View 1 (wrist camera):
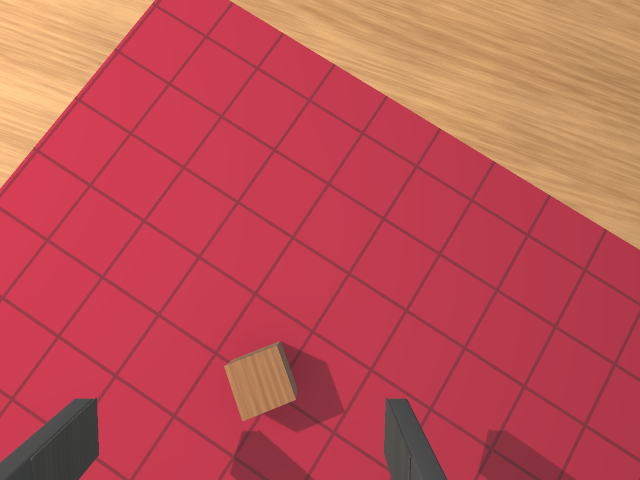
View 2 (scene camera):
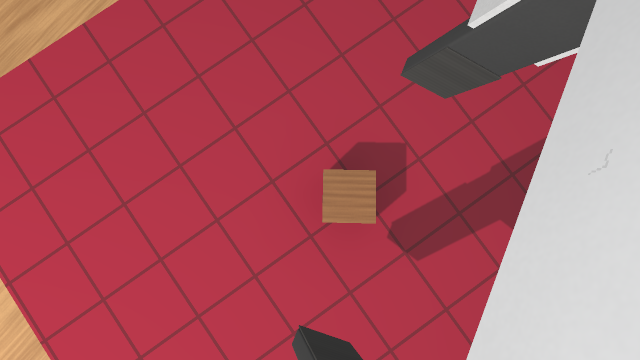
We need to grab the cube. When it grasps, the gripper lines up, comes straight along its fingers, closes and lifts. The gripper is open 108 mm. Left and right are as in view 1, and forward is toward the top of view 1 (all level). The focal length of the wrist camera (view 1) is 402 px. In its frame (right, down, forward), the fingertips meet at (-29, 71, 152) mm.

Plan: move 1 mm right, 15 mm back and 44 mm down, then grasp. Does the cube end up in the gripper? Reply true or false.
false

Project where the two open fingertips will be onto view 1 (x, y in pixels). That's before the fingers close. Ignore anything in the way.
(143, 432) and (369, 432)

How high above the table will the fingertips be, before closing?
14 mm

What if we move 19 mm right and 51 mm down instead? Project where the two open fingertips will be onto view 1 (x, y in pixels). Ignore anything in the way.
(188, 395) and (402, 395)

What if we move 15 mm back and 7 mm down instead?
(103, 462) and (382, 460)

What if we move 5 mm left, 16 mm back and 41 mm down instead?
(129, 437) and (358, 436)

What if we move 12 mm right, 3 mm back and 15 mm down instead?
(146, 423) and (406, 423)
